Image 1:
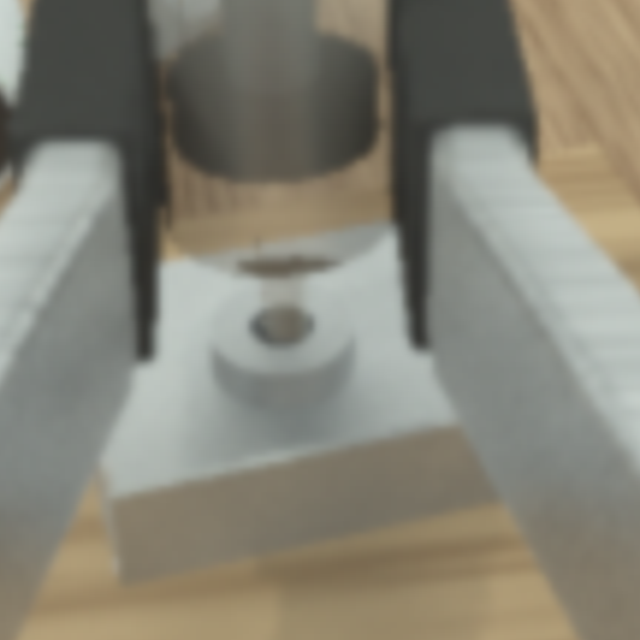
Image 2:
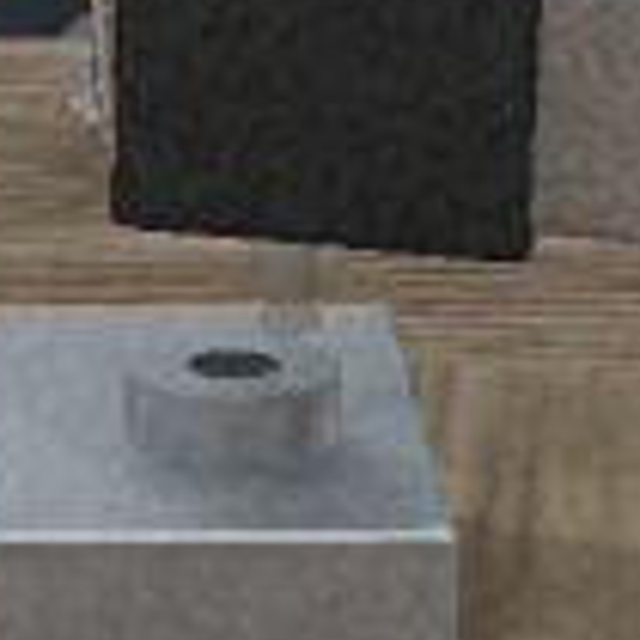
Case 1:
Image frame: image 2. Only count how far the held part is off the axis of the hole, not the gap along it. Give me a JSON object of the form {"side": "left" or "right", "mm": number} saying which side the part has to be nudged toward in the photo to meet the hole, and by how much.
{"side": "left", "mm": 3.8}
